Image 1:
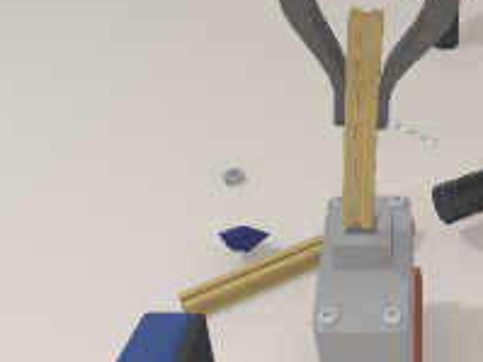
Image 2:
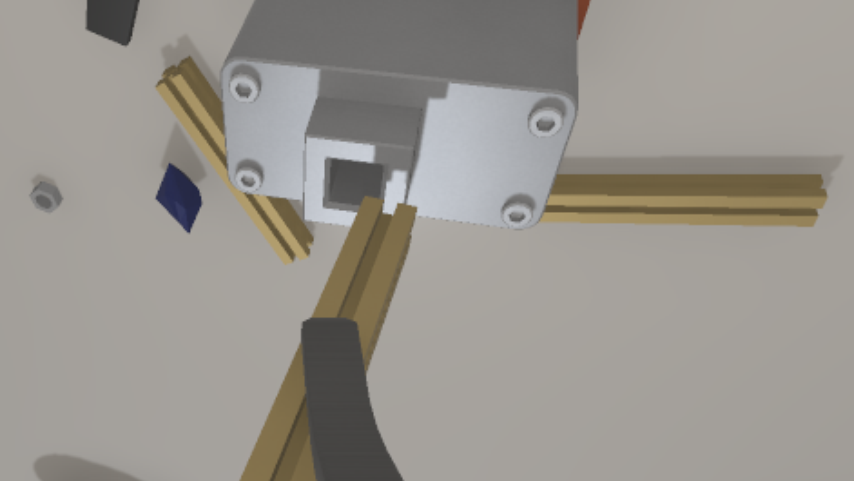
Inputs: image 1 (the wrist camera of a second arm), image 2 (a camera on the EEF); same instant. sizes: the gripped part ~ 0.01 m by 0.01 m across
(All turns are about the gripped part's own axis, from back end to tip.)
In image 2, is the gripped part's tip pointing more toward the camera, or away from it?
Away
